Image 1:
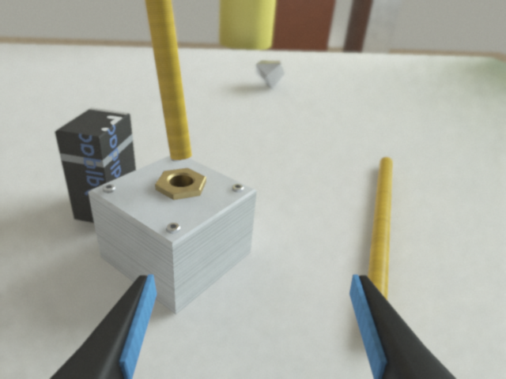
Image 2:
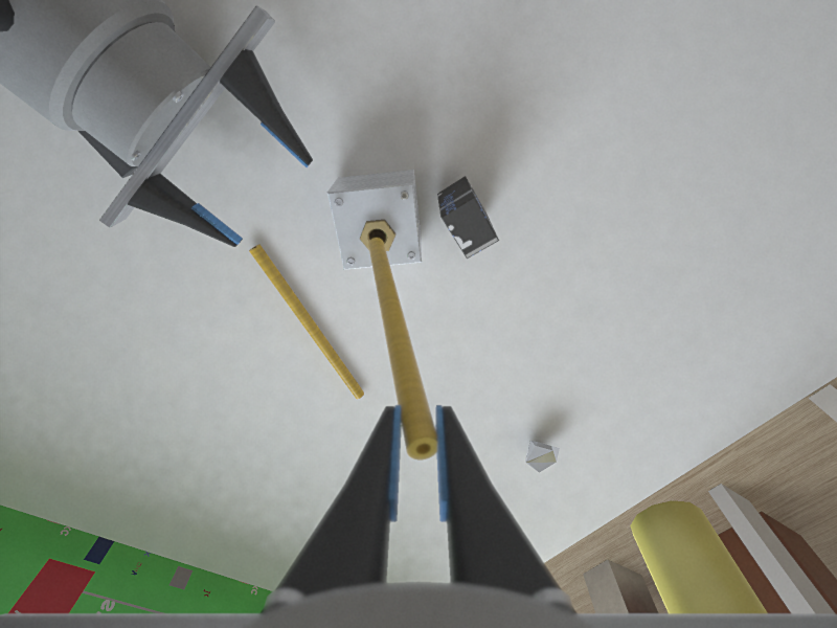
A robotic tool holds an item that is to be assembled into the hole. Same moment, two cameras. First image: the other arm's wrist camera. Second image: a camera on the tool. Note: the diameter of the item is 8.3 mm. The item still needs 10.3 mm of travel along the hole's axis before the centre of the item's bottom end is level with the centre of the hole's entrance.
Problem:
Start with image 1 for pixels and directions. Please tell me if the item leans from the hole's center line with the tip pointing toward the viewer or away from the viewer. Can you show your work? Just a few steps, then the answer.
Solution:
If it were straight, the item would be seen about 62° from end-on
It's seen about 69° from end-on
Its rear end leans 69 - 62 = 7° away from the viewer, so its tip points toward the viewer
Answer: Toward
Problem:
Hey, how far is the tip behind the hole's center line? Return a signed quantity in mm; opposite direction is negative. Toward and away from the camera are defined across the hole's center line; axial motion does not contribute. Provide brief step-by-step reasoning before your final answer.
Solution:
Image 1: tip at (181, 156), hole at (181, 179)
Image 2: tip at (376, 245), hole at (377, 237)
Let g be the gap along the axis, d the offset away from image 1's camera, and s the offset to the right in image 1
s ≈ 0.3 mm
In image 1 it looks 9.0 mm out along the axis: 0.85 g + 0.53 d = 9.0
In image 2 it looks 0.3 mm across the axis (right is positive): 0.93 d - 0.37 s = 0.3
Solving: g = 10.3 mm, d = 0.4 mm
Answer: 0.4
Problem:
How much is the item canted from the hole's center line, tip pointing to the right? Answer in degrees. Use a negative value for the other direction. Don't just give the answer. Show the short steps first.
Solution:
Tip at (181, 156)
50 mm back along its center line: (159, 11)
If it were straight, that would be at (177, 13)
The difference has a component of 17.7 px to the left
At about 3.24 px/mm, that's 17.7 / 3.24 = 5.5 mm
Its rear end leans asin(5.5 / 50) = 6° that way, so its tip points to the right
Answer: 6
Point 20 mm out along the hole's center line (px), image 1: (179, 133)
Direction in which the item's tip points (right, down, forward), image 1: [0.05, 0.89, 0.45]
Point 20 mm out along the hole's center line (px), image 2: (374, 251)
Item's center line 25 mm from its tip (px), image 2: (380, 263)
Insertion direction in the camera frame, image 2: [0.00, -0.51, 0.86]
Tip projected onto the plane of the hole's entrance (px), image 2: (377, 238)
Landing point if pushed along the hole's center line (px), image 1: (181, 178)
